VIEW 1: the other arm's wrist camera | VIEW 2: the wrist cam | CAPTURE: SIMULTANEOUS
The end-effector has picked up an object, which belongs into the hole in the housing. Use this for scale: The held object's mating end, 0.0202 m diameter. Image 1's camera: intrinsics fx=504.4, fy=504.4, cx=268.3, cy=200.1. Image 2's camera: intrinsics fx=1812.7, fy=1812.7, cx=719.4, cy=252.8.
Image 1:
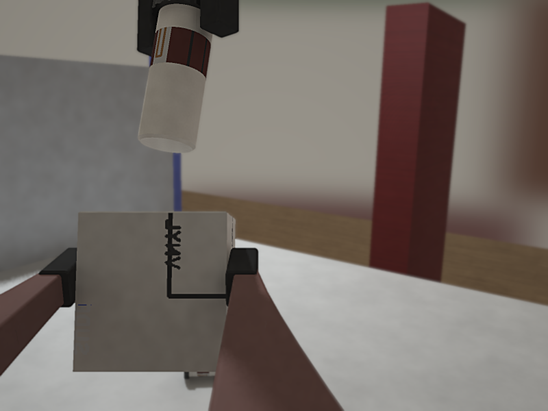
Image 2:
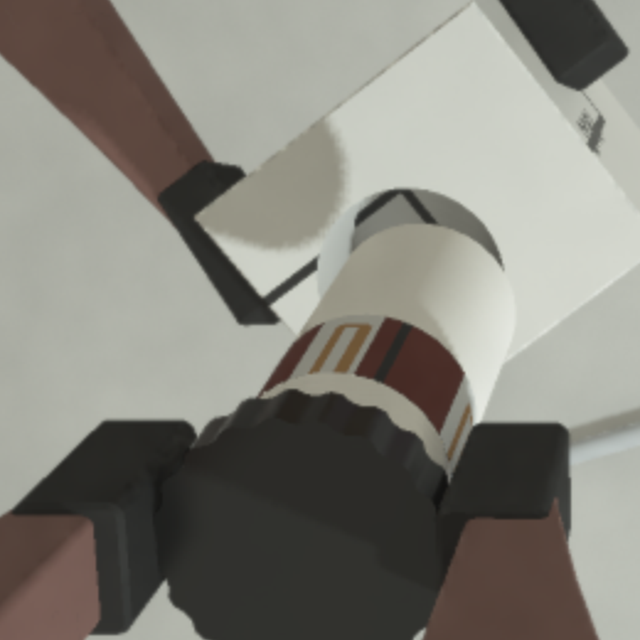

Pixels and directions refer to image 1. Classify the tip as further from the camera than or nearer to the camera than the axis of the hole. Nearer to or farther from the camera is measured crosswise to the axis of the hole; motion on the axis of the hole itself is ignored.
further

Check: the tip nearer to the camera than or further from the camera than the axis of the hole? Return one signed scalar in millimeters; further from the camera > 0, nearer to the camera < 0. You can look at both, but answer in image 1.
2.2

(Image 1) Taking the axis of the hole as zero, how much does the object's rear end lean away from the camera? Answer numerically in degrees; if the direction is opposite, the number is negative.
3.2

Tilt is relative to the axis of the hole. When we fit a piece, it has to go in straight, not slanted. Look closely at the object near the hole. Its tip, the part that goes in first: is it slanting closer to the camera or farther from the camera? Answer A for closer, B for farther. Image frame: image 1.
A

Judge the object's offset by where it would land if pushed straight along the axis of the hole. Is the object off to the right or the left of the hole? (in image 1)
It's off to the left.

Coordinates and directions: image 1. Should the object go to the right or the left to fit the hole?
It should go to the right.

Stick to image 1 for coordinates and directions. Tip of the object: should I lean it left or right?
Right.

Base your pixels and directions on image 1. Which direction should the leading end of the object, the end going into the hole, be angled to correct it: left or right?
right
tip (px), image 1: [166, 145]
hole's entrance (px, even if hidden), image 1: [184, 215]
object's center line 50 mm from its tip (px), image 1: [187, 14]
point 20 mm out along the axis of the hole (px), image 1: [185, 158]
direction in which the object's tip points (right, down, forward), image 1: [-0.12, 0.98, -0.17]
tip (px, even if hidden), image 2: [427, 305]
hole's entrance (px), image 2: [410, 280]
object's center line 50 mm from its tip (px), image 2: [310, 532]
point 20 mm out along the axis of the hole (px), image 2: [381, 323]
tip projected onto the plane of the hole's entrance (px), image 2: [458, 253]
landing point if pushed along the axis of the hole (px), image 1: [165, 216]

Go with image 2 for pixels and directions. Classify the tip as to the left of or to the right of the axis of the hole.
right

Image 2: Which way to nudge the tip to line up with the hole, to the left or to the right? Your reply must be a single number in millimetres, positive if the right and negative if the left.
-6.0

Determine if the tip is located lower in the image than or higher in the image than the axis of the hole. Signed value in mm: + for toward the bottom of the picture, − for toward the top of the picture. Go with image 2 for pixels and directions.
-3.4
